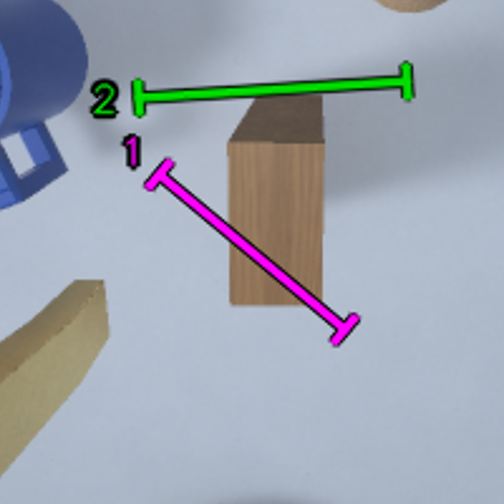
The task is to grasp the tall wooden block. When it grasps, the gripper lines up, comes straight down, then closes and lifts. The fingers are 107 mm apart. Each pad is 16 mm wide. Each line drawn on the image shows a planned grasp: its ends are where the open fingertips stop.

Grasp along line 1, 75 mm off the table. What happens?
It slips out as the fingers close.
